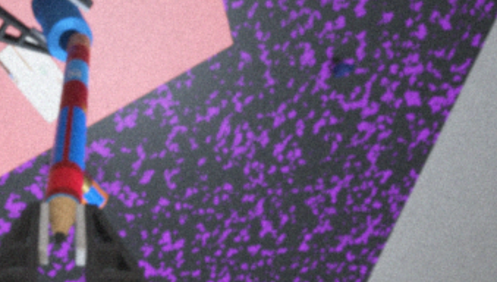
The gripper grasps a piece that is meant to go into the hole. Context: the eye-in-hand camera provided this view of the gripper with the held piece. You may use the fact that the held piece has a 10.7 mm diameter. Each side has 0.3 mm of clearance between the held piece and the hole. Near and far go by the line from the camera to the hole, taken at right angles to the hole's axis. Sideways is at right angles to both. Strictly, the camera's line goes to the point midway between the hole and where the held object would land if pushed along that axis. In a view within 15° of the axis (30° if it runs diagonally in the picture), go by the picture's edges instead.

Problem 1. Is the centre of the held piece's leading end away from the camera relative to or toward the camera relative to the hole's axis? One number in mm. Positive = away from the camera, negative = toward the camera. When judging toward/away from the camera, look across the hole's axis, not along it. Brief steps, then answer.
Leading end at (79,43), hole at (70,41)
Gap along the axis ≈ 1.7 mm
Pushed straight in, it lands at (78,42)
Its miss has a component of 5.1 px away from the camera
Scale that way ≈ 2.05 px/mm
Offset = 5.1 / 2.05 = 2.5 mm
So: 2.5

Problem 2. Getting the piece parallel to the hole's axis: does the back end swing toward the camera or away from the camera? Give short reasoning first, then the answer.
Leading end at (79,43)
50 mm back along its center line: (74,93)
If it were straight, that would be at (104,93)
The difference has a component of 12.6 px toward the camera
At about 2.29 px/mm, that's 12.6 / 2.29 = 5.5 mm
Its back end leans asin(5.5 / 50) = 6° that way, so its leading end points away from the camera
So: Away

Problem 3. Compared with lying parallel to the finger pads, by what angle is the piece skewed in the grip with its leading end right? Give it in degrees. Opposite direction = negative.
4

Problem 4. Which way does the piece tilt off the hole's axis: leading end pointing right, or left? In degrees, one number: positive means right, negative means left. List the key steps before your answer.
Leading end at (79,43)
50 mm back along its center line: (74,93)
If it were straight, that would be at (104,93)
The difference has a component of 26.7 px left
At about 2.63 px/mm, that's 26.7 / 2.63 = 10.2 mm
Its back end leans asin(10.2 / 50) = 12° that way, so its leading end points right
So: 12

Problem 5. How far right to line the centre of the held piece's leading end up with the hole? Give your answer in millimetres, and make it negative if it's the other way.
-3.2

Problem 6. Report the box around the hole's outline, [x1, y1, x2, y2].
[58, 28, 82, 52]

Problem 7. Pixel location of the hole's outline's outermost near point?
(65,30)
